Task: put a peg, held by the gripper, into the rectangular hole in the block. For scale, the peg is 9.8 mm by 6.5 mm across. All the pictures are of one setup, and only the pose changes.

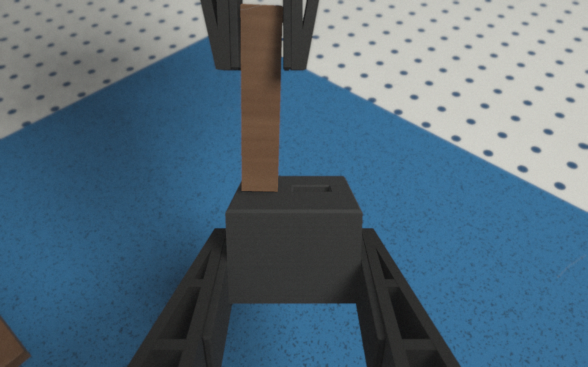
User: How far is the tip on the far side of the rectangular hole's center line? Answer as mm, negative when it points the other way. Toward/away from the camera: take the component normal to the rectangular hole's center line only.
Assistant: -1.9
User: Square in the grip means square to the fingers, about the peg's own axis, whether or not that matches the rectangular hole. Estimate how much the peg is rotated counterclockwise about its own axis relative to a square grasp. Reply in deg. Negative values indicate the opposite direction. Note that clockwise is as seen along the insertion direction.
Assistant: 0
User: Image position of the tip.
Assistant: (260, 187)

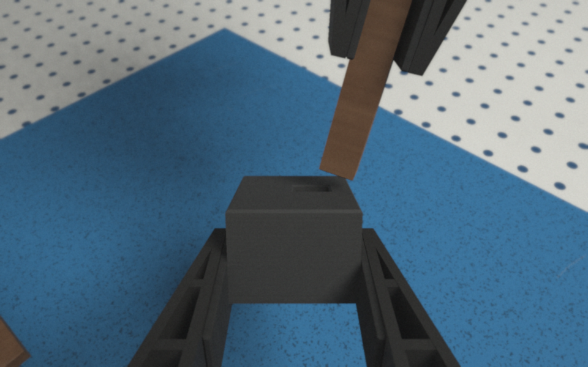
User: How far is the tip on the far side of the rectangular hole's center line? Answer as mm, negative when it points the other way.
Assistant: -0.1
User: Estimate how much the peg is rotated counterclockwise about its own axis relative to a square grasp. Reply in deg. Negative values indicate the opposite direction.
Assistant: -17
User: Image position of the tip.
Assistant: (338, 171)

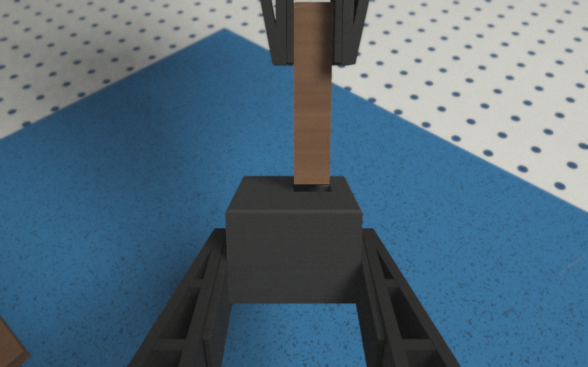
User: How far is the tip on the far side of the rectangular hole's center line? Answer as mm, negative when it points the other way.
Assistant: 0.0
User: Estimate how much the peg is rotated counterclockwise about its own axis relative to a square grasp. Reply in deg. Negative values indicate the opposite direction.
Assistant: 0
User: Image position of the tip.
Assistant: (311, 182)

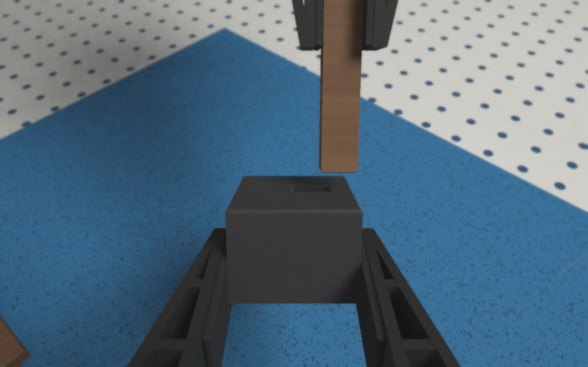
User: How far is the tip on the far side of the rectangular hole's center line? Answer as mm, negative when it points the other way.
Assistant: -1.6
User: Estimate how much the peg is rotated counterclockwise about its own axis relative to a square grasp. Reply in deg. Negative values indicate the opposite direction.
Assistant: 3
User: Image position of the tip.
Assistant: (337, 170)

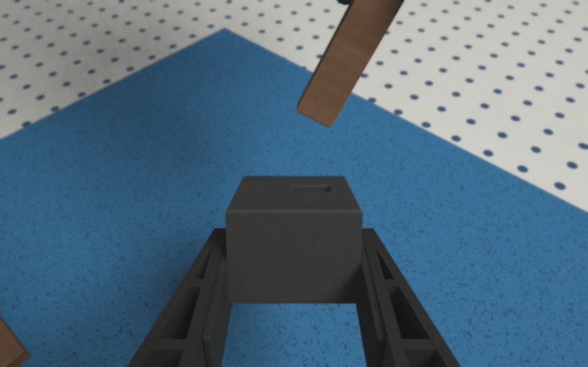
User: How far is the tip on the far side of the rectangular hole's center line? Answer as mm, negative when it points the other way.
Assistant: -4.9
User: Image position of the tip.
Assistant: (313, 115)

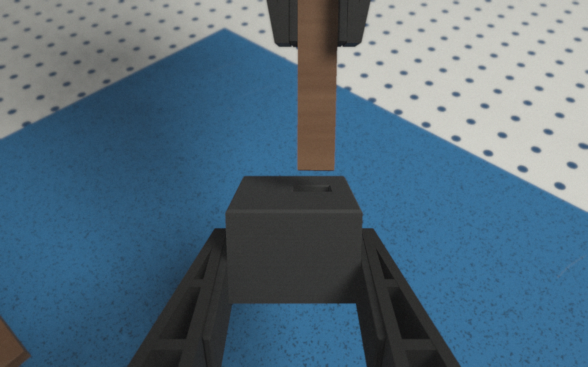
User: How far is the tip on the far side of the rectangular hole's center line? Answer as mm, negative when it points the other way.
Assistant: -3.6
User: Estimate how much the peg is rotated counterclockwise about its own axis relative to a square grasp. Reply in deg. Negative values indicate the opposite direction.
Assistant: 0
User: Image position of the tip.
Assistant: (315, 168)

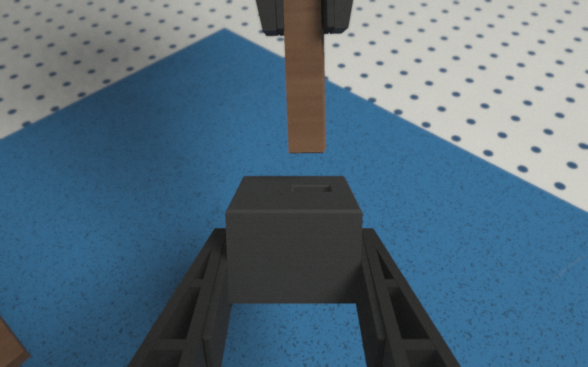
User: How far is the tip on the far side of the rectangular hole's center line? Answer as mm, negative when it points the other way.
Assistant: 2.4
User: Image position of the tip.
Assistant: (307, 151)
